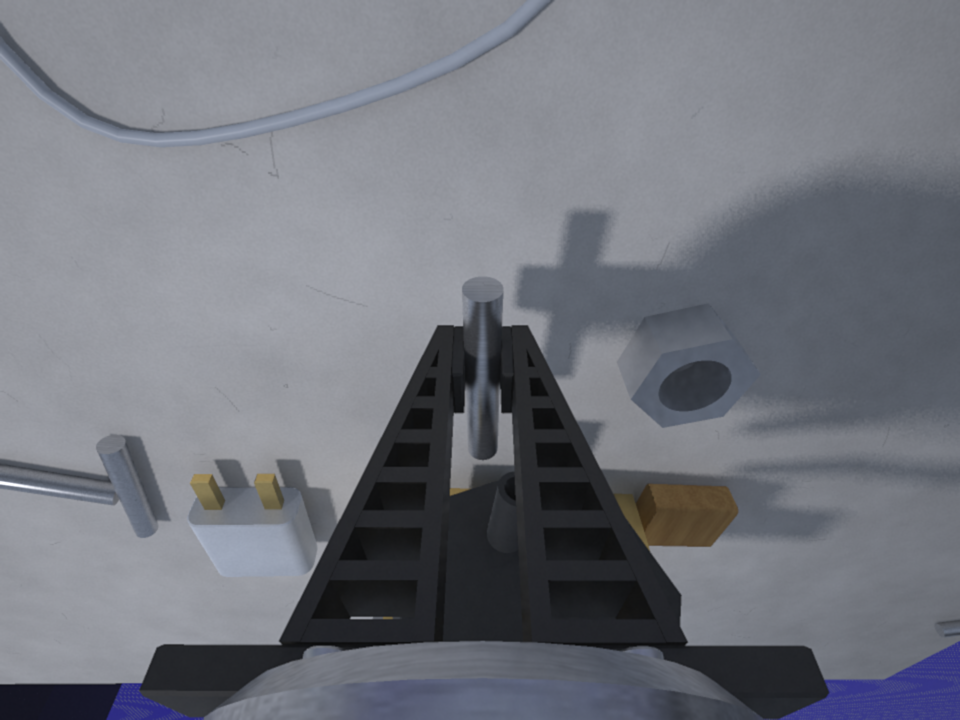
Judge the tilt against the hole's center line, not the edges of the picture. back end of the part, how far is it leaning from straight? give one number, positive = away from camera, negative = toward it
-6°
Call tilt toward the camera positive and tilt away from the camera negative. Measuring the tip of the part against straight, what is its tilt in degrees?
-6°
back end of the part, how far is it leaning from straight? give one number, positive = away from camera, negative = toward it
-6°
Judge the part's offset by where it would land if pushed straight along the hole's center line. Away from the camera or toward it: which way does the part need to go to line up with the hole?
away
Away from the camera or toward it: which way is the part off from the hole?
toward
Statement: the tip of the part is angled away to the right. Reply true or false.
true
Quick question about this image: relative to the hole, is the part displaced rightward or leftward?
It's displaced leftward.
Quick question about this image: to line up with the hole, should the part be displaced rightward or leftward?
It should be displaced rightward.
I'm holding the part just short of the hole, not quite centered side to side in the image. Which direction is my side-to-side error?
Leftward.
